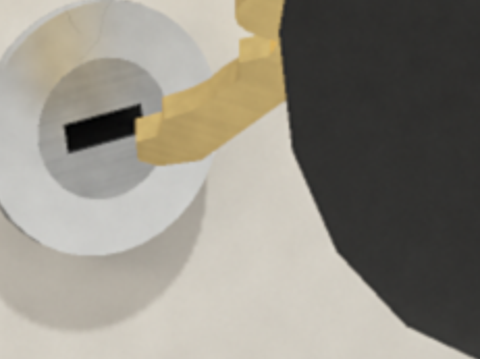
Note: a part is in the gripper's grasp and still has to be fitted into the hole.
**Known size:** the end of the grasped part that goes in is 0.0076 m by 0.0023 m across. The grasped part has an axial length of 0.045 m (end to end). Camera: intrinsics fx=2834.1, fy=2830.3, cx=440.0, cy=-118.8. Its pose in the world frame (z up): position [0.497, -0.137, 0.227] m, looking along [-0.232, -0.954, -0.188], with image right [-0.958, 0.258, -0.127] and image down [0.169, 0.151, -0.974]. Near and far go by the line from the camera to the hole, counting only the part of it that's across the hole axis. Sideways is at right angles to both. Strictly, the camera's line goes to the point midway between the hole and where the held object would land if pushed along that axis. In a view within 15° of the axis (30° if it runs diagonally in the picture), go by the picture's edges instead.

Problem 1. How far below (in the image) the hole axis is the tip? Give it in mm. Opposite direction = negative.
0.5

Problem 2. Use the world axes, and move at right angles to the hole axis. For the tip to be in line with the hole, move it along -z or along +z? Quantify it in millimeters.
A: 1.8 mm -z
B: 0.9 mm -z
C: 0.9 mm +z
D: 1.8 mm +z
C

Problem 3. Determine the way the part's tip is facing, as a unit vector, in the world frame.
[0.50, -0.71, -0.49]

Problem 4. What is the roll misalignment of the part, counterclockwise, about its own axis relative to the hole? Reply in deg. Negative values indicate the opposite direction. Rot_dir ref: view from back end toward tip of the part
-28.9

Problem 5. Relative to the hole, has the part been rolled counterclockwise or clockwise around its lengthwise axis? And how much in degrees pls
28.9 degrees clockwise

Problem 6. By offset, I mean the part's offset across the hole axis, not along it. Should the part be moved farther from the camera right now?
No

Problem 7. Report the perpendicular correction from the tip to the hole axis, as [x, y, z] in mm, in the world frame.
[0.3, 0.1, 0.9]

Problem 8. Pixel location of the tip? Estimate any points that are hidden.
(148, 152)

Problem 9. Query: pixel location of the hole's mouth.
(104, 128)

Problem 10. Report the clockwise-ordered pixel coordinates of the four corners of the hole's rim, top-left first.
(62, 124), (140, 103), (145, 132), (67, 154)

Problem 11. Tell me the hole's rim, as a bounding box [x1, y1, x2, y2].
[62, 103, 145, 154]

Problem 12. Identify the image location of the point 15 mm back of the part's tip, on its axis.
(239, 85)

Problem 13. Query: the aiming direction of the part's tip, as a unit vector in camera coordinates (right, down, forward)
[-0.60, 0.45, 0.66]

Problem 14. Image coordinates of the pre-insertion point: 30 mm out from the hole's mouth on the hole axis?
(254, 187)

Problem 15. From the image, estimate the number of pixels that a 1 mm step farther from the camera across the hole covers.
9.4

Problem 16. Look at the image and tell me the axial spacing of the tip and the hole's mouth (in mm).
8.5

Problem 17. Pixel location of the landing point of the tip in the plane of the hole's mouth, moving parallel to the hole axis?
(108, 136)

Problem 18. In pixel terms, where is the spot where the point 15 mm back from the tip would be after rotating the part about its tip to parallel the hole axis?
(224, 182)
